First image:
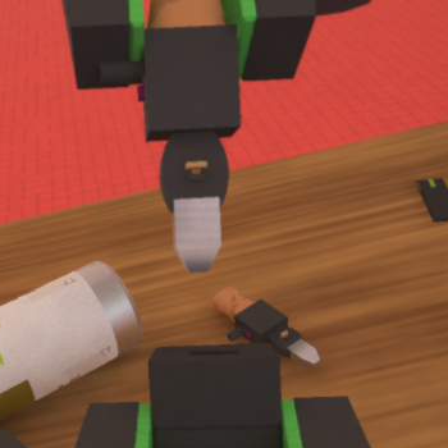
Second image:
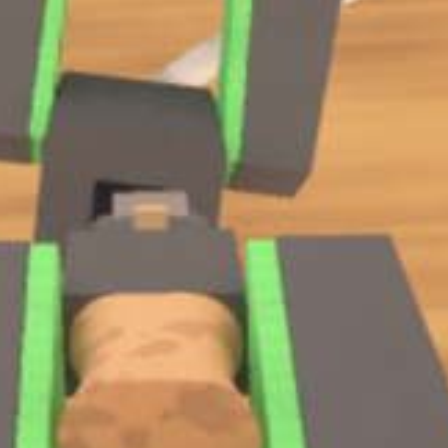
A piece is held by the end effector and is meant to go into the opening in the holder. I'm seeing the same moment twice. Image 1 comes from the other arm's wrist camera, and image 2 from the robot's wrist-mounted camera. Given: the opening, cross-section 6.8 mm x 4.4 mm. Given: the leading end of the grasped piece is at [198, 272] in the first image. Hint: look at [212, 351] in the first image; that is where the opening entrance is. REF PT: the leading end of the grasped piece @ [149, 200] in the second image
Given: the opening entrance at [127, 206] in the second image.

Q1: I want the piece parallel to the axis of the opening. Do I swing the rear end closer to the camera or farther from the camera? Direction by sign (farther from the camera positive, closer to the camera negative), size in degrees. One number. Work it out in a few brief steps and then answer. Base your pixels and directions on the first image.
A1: If it were straight, the piece would be seen about 89° from end-on
It's seen about 89° from end-on
Its rear end leans 89 - 89 = 0°
Answer: 0
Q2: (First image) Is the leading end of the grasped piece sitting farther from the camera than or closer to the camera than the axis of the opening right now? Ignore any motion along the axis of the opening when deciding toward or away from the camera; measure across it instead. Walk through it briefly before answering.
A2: The first image: tip at [198, 272], opening at [212, 351]
The second image: tip at [149, 200], opening at [127, 206]
Let g be the gap along the axis, d the offset away from the first image's camera, and s the offset to the right in the first image
s ≈ -1.5 mm
In the first image it looks 10.8 mm out along the axis: 0.99 g + 0.14 d = 10.8
In the second image it looks -0.6 mm out along the axis: 0.3 g + 0.95 d - 0.09 s = -0.6
Solving: g = 11.5 mm, d = -4.4 mm
Answer: closer
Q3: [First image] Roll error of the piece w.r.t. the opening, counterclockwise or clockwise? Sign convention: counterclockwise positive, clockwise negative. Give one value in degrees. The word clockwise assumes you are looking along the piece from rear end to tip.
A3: +9
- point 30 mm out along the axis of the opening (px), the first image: [202, 139]
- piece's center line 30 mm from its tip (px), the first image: [187, 44]
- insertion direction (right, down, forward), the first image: [0.06, 1.00, 0.07]
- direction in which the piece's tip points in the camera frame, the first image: [0.06, 1.00, 0.07]
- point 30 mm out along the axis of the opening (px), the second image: [125, 330]
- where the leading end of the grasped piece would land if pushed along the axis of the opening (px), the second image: [148, 164]
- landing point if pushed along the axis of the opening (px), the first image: [202, 357]
